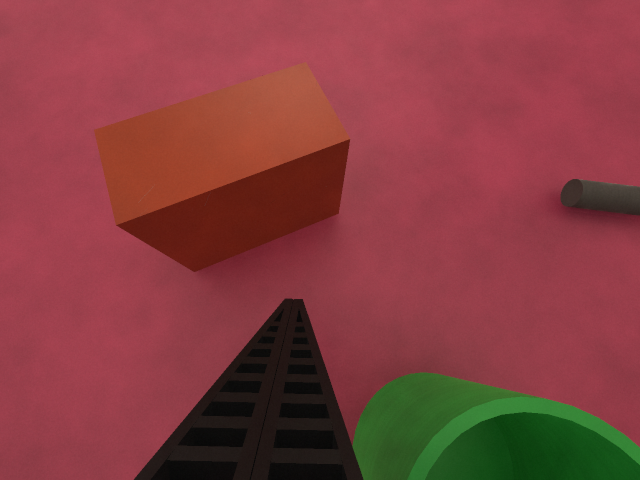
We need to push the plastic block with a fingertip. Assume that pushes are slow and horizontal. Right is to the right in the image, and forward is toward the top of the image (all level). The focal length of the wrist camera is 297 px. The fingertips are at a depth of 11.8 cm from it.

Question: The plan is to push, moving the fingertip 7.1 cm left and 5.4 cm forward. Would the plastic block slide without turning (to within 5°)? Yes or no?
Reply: No

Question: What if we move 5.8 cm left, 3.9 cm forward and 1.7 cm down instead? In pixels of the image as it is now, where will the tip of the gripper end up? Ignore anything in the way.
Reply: [181, 233]

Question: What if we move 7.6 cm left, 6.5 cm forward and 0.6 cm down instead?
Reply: [142, 174]

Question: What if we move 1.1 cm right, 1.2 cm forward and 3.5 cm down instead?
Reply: [320, 293]
